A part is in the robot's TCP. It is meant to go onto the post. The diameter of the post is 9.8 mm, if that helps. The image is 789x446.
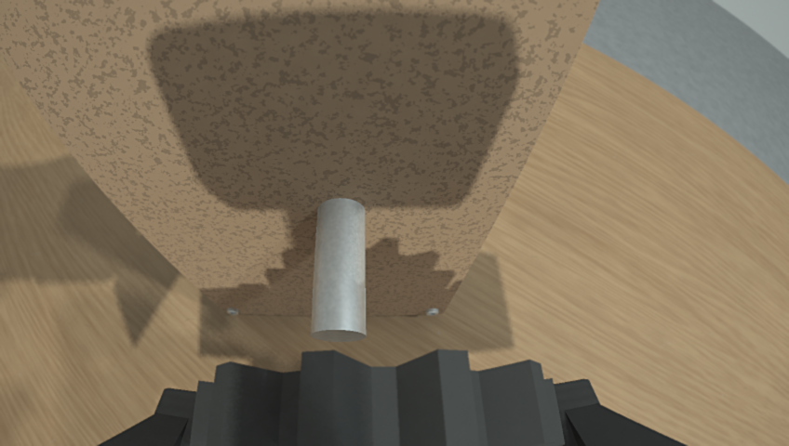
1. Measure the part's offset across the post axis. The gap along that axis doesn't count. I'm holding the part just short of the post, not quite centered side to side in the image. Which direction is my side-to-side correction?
Leftward.

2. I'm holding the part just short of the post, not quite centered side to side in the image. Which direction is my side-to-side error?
Rightward.

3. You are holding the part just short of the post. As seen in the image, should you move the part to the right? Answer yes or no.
No

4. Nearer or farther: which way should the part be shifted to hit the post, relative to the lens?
Farther

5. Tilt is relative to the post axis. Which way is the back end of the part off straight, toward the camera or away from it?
Toward the camera, by 9°.
